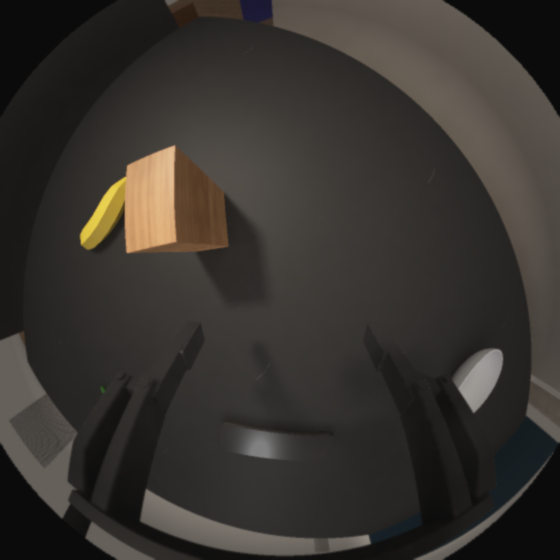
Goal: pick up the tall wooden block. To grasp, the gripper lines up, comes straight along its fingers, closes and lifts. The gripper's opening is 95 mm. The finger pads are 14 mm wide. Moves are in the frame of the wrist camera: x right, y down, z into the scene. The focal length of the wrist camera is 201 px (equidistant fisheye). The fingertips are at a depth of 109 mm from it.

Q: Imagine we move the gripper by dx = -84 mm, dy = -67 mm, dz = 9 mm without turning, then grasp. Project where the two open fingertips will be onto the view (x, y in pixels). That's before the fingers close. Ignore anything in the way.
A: [116, 233] and [224, 220]

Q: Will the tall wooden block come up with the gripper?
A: Yes.

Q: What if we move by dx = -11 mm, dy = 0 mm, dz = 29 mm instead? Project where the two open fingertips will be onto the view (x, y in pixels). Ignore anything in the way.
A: [203, 320] and [333, 322]

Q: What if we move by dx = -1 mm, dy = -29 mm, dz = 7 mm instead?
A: [203, 281] and [359, 282]

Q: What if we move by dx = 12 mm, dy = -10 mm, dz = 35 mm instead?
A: [235, 306] and [361, 306]

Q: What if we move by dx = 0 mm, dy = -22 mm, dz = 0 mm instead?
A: [201, 293] and [366, 294]

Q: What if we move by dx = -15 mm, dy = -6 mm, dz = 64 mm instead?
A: [212, 306] and [319, 307]

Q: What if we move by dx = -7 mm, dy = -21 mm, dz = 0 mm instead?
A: [191, 295] and [356, 296]

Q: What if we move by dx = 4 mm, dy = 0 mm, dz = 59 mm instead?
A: [232, 314] and [342, 315]
